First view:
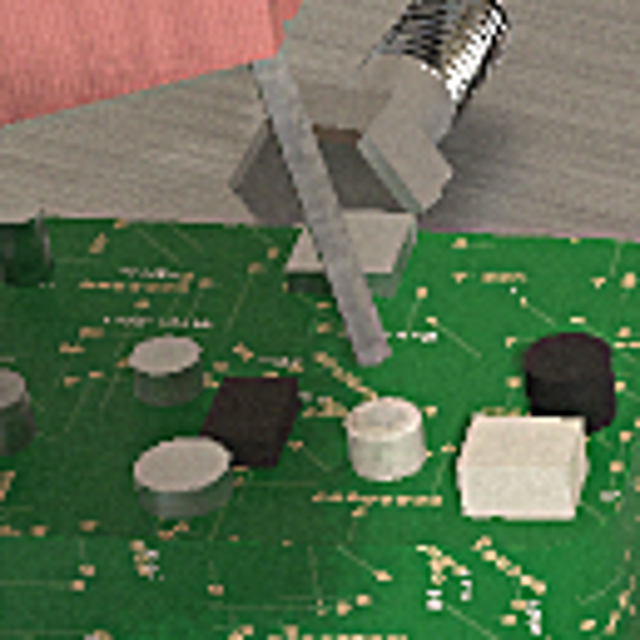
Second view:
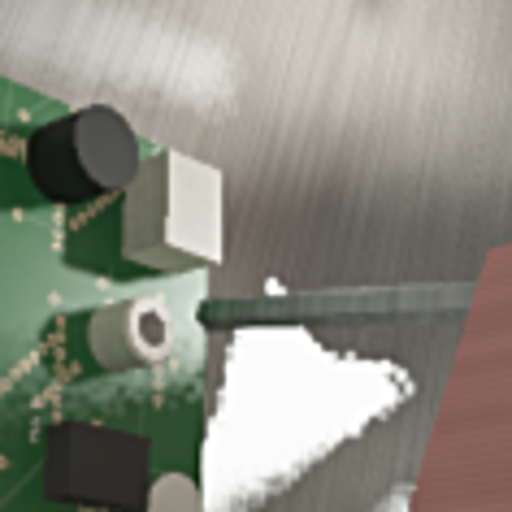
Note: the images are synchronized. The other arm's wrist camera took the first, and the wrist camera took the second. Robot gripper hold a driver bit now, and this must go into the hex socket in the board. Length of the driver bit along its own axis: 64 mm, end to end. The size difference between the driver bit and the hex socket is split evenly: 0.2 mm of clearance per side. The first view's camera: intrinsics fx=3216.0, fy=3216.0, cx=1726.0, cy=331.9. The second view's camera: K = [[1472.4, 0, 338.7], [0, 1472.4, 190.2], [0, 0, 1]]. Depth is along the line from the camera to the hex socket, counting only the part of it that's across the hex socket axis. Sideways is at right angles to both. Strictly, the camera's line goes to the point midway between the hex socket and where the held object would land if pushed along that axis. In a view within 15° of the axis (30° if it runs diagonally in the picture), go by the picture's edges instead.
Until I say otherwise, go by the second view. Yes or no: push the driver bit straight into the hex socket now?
No. Swing the driver bit's back end 8.4 deg up in the image and 6.9 deg farther from the camera, pivoting on its tip. Then guide it straight in.
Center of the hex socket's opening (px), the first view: [382, 416]
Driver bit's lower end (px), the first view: [374, 357]
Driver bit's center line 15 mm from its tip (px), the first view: [322, 213]
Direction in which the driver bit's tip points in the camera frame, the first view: [0.07, 0.83, 0.55]
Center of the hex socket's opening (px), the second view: [152, 328]
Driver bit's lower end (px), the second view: [206, 313]
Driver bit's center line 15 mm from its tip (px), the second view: [334, 308]
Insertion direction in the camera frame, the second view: [-0.79, 0.24, 0.56]
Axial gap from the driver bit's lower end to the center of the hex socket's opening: 6.6 mm
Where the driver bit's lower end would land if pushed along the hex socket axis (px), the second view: [152, 328]
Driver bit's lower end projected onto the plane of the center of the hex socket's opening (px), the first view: [383, 416]
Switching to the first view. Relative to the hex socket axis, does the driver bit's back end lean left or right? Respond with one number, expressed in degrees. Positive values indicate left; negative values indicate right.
9.1
